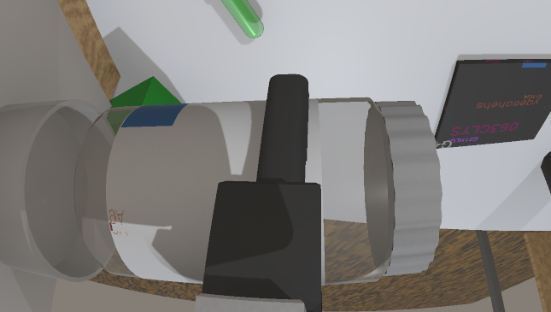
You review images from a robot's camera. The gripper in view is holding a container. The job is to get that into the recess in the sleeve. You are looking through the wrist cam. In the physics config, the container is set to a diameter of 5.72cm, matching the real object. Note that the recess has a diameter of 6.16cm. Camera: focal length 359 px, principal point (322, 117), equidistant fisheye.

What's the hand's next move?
It's lined up and straight, so guide it straight in.
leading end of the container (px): (119, 191)
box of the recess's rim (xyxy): [24, 104, 123, 277]
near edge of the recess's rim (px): (24, 187)
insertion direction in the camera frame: [-1.00, 0.03, -0.03]
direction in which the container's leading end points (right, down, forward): [-1.00, 0.03, -0.03]
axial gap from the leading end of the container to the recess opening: 16 mm
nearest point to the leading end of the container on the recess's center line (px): (117, 192)
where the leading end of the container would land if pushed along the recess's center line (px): (84, 189)
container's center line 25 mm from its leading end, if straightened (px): (184, 193)
